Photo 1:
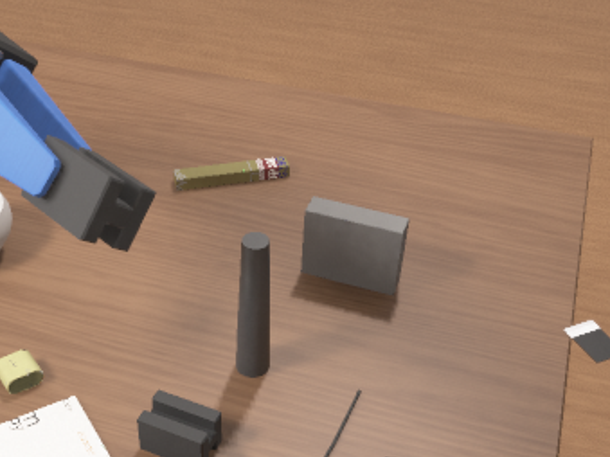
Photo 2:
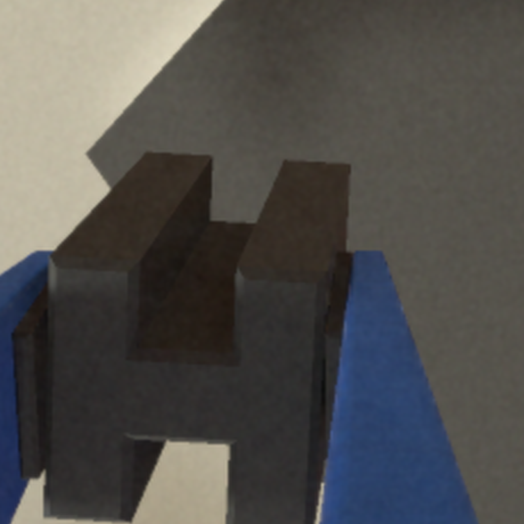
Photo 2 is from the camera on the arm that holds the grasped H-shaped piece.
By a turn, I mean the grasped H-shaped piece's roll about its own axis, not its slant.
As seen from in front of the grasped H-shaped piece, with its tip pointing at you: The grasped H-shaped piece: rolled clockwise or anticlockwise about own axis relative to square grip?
anticlockwise
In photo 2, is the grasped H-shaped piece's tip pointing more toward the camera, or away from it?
away
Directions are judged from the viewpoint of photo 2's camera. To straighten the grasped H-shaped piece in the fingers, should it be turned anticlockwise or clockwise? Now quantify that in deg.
anticlockwise, 3.2 degrees
